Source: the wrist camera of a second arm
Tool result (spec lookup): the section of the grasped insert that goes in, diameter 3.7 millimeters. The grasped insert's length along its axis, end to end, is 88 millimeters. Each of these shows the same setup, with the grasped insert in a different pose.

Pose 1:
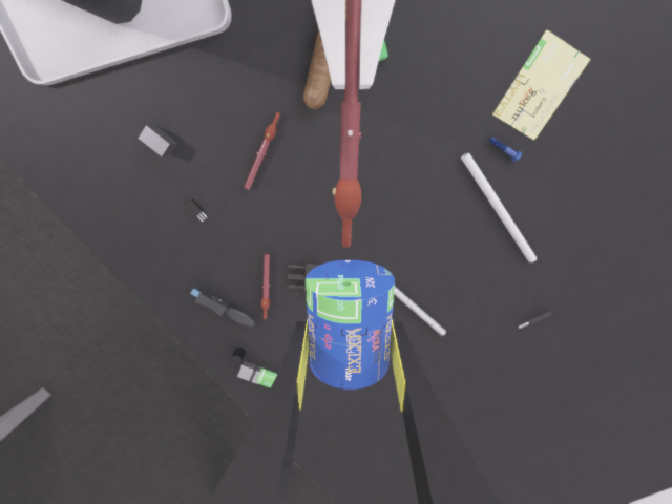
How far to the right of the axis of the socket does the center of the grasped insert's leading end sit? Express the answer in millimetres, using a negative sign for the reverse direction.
-0.1

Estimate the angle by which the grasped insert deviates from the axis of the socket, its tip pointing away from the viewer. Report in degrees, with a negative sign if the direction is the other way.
9
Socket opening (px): (346, 283)

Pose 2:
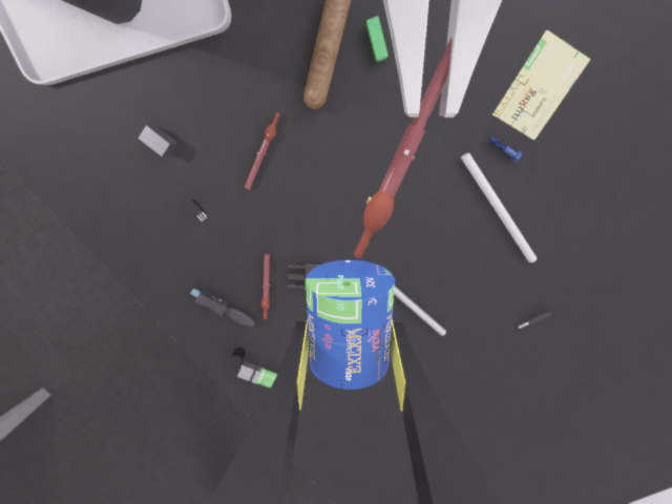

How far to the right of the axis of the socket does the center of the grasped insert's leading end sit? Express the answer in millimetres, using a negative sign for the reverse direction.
4.7
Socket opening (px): (346, 283)

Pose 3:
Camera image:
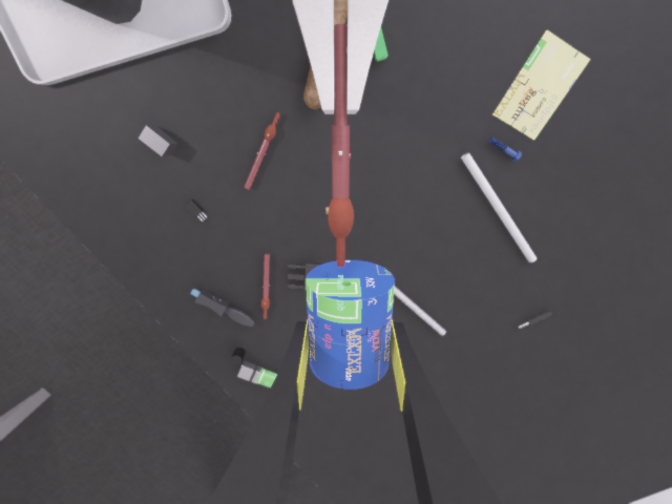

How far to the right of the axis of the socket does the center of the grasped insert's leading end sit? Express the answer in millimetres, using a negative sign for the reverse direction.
-2.5

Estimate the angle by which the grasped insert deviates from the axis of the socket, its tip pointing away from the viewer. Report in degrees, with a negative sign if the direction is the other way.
0
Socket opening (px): (346, 283)

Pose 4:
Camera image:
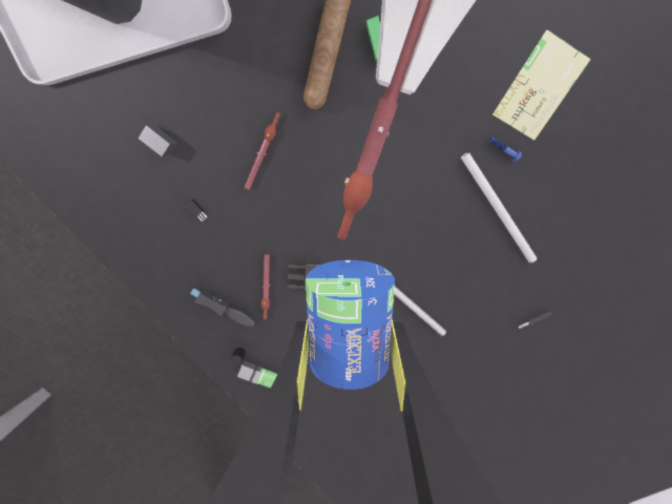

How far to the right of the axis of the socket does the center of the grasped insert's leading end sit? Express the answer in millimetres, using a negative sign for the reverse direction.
-2.2

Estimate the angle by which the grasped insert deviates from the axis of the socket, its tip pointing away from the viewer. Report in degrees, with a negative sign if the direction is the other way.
7
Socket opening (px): (346, 283)

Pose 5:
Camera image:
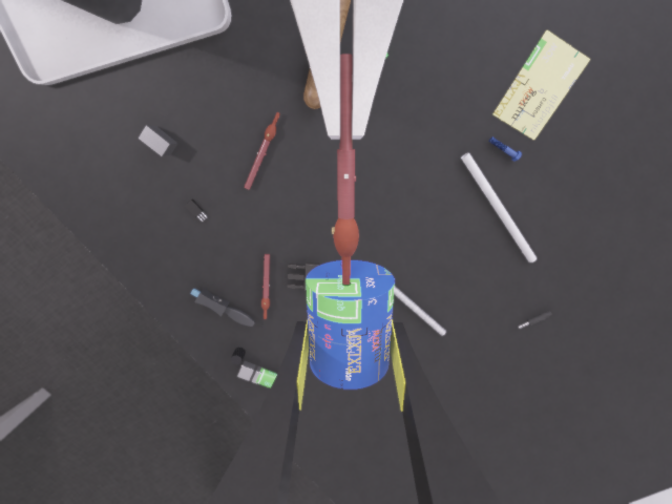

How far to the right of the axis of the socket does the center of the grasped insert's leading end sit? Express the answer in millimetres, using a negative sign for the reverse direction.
-0.1

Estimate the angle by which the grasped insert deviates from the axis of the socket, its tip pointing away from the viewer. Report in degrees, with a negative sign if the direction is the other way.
0
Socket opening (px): (346, 283)

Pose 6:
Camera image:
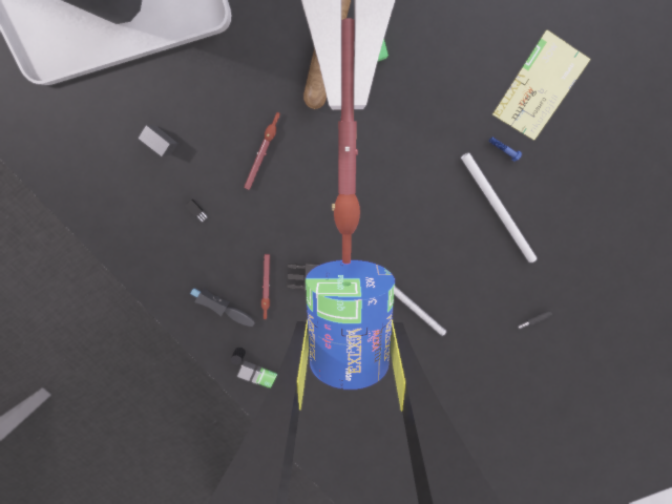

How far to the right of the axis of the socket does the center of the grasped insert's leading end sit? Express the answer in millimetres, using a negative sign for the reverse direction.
0.0

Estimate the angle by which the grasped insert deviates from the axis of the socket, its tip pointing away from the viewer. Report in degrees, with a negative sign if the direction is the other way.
0
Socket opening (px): (346, 283)
